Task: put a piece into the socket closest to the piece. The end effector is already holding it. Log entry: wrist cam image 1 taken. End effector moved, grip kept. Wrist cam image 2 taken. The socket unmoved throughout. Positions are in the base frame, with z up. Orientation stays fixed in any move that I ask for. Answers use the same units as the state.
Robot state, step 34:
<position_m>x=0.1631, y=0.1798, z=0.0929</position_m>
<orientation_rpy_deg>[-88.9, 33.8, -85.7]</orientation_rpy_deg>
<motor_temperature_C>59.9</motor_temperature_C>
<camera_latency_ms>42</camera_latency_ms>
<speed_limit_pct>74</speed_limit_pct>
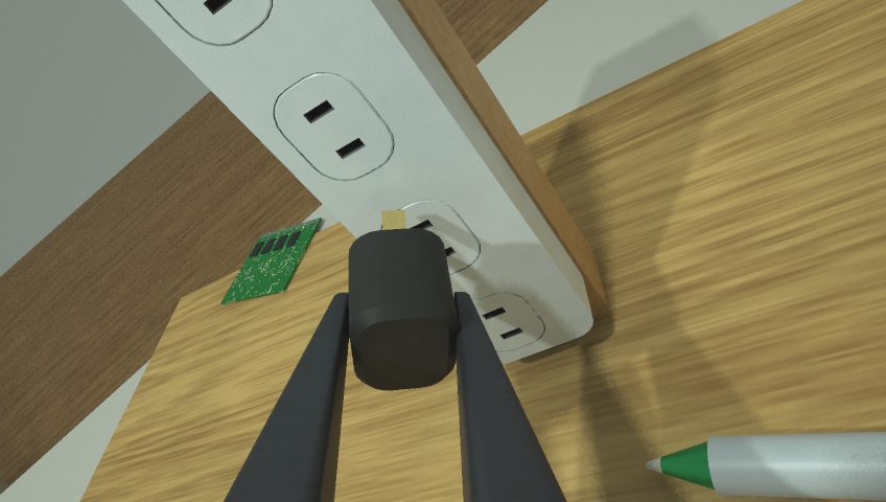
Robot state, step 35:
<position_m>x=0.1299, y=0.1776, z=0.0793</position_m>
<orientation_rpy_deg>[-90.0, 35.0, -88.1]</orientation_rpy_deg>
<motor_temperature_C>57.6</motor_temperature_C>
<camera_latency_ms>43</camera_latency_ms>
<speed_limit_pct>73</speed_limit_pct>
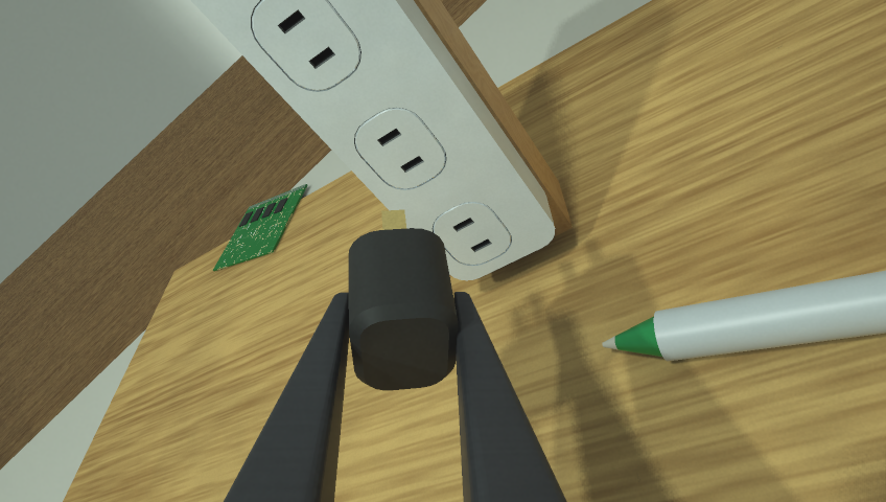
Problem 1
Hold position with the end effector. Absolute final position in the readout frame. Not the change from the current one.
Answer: x=0.1299, y=0.1776, z=0.0793
